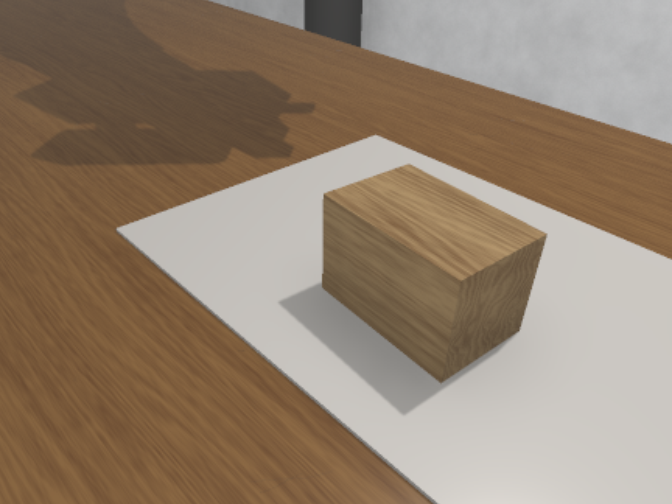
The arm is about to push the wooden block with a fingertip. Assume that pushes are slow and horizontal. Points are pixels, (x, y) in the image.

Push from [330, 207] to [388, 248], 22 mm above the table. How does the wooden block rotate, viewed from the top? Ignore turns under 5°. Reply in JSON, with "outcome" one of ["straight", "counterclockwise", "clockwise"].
{"outcome": "straight"}

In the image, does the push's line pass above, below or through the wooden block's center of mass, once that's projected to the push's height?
Through it

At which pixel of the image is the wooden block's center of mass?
[423, 263]

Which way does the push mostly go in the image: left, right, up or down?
right
